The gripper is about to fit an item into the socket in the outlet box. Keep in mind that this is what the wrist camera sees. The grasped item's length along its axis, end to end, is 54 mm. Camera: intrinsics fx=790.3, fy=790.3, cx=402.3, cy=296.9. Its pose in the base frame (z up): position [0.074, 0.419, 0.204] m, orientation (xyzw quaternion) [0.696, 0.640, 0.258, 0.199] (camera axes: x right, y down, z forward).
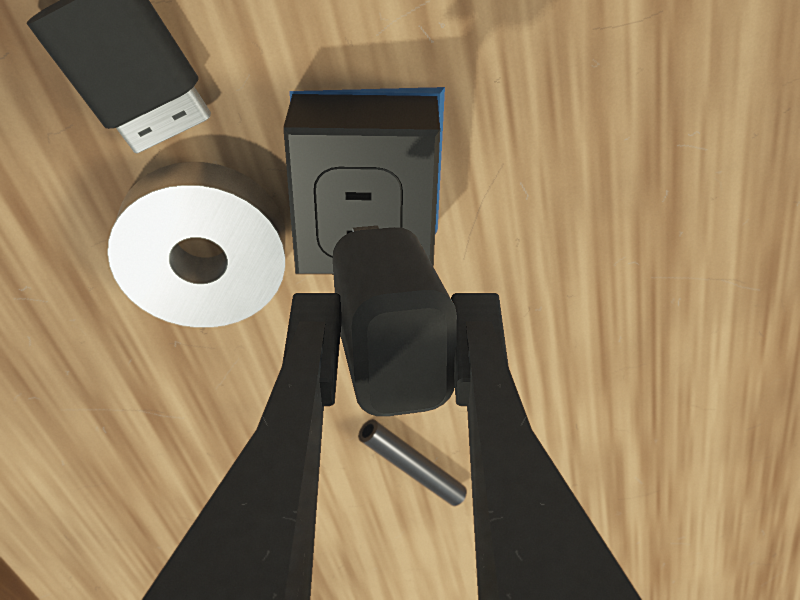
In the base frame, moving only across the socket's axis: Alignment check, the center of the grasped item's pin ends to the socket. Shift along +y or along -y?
-y

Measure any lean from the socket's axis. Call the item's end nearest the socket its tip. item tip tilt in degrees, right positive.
-10

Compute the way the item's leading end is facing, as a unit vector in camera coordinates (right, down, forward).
[-0.19, -0.44, 0.88]

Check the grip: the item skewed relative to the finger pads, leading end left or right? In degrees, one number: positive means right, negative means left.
-11

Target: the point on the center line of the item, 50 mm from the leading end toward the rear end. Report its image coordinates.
(404, 352)

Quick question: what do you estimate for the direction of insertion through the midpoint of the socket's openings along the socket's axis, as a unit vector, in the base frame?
[0.01, 0.10, -0.99]

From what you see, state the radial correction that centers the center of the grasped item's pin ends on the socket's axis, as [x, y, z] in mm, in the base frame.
[7.4, -3.7, -0.3]

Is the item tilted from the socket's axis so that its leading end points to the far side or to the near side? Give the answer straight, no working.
far side

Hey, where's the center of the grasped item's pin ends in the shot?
(366, 252)

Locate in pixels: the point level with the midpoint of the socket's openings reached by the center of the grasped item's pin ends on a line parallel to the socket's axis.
(369, 192)

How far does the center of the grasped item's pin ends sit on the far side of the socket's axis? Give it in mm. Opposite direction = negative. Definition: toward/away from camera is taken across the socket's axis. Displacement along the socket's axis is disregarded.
-7.9

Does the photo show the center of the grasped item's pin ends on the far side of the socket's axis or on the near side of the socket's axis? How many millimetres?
near side, 7.9 mm

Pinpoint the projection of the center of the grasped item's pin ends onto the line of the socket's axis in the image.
(353, 276)

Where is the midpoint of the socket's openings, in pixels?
(358, 215)

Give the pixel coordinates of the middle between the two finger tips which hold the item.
(396, 305)

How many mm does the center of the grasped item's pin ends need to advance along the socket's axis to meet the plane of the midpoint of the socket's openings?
29.8 mm

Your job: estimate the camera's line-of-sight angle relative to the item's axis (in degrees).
25°
